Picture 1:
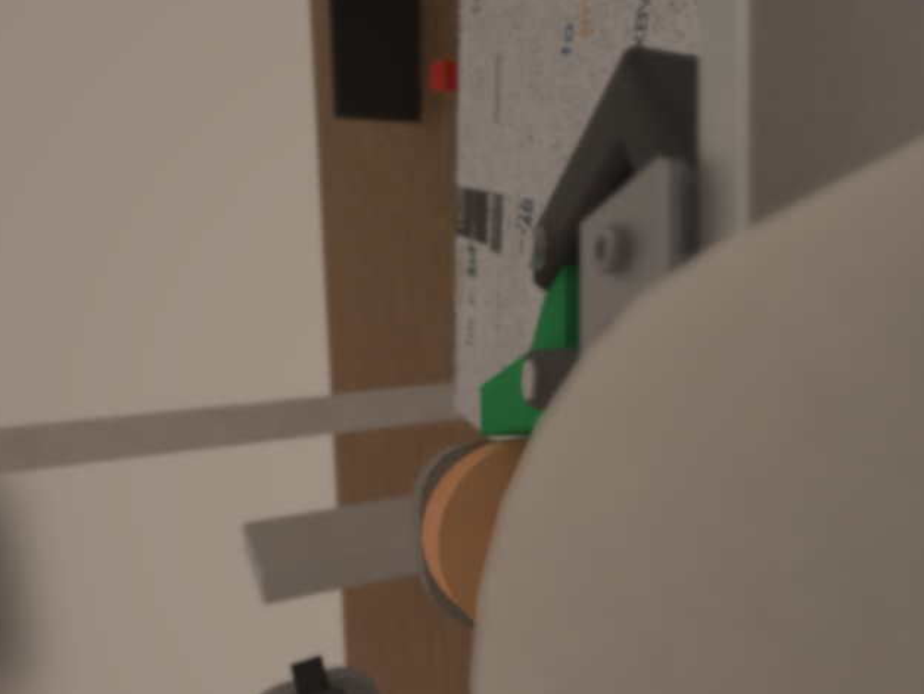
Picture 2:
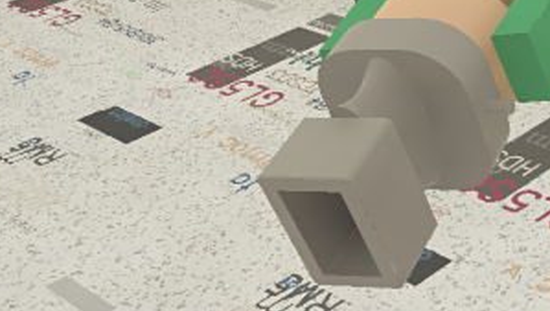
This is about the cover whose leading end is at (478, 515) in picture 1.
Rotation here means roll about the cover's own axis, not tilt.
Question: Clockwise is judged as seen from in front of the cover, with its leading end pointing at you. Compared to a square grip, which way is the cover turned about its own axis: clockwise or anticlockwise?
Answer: clockwise
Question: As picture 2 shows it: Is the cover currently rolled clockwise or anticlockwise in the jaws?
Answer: clockwise
